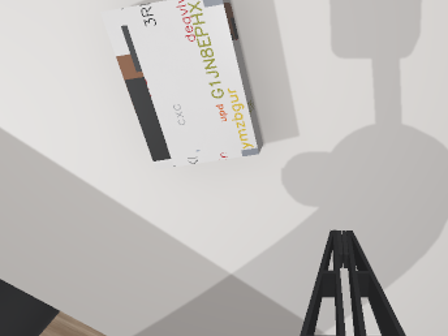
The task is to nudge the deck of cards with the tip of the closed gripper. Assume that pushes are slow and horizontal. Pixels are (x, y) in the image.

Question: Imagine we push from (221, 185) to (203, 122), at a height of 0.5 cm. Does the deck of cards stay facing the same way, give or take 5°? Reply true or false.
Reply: true

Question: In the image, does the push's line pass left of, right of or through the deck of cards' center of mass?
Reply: Through it

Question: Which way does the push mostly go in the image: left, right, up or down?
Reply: up
